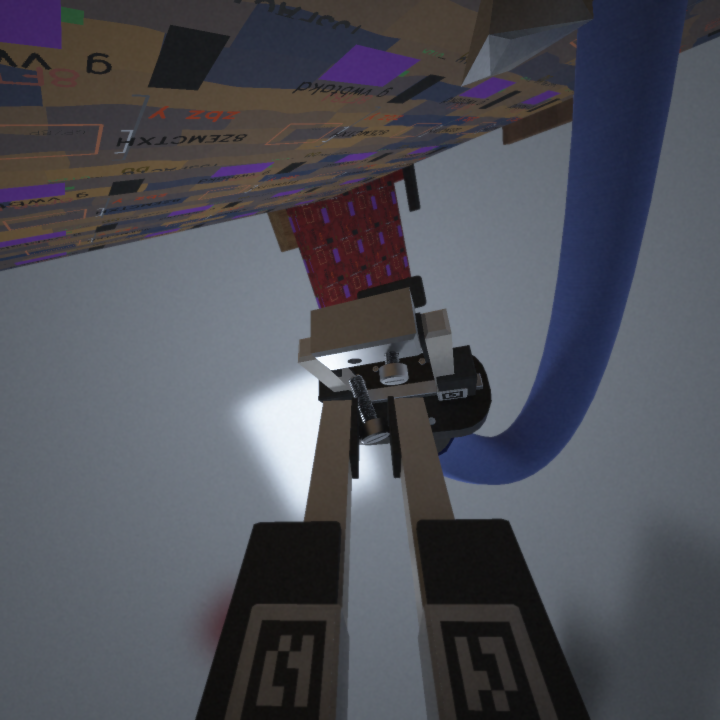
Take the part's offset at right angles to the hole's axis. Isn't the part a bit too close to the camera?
Yes
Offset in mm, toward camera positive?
4 mm
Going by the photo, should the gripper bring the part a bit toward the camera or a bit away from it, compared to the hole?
A bit away from the camera, 4 mm.
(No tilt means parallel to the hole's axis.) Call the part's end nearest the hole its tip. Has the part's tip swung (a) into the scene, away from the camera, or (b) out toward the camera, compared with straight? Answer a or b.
a
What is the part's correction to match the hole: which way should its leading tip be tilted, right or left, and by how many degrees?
Right, 15 degrees
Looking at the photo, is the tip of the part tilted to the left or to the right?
To the left.
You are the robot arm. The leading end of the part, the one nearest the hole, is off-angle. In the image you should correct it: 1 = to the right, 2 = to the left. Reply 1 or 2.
1
